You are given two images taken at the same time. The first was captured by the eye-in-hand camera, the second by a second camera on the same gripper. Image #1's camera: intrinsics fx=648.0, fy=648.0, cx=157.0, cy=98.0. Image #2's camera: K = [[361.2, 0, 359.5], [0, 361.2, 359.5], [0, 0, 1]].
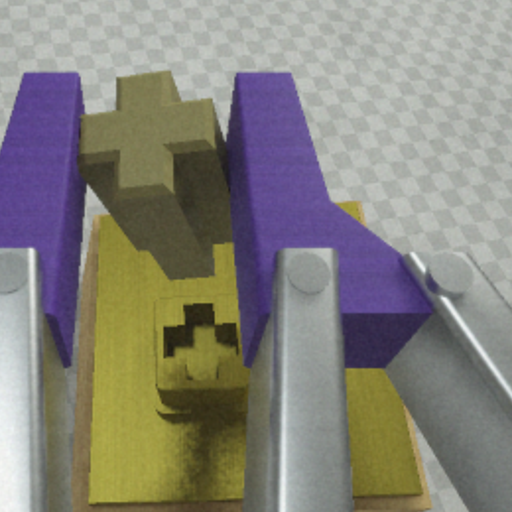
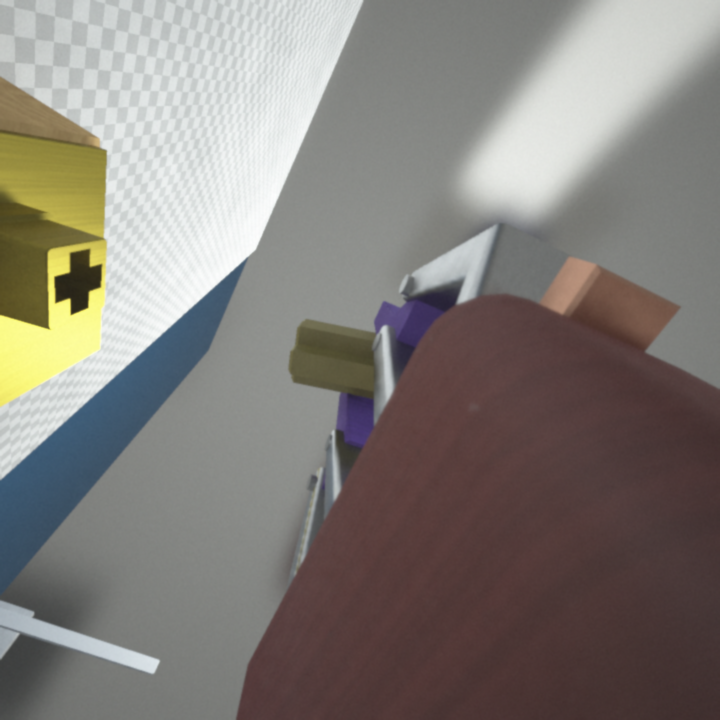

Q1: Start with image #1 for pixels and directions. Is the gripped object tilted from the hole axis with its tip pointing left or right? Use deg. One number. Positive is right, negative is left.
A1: 8.7
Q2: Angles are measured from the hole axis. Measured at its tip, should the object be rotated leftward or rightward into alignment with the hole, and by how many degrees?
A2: Leftward, 8.7°
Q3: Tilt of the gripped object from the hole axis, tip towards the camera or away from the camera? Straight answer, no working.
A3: away
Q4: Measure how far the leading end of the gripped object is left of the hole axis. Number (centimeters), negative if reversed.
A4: 0.00
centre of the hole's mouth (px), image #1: (200, 340)
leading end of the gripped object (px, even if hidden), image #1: (191, 227)
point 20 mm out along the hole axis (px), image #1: (198, 314)
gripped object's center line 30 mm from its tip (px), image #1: (153, 152)
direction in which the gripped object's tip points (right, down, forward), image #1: [0.22, 0.53, 0.82]
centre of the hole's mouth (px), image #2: (80, 282)
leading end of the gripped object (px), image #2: (296, 350)
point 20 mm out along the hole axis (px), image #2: (147, 303)
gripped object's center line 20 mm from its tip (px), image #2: (357, 362)
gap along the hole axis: 6.72 cm
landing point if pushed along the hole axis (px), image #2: (79, 282)
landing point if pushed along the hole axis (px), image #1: (200, 340)
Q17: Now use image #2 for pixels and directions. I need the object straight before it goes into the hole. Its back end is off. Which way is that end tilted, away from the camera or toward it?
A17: Toward the camera.
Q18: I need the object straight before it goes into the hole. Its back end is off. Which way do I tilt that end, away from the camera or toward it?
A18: Away from the camera.
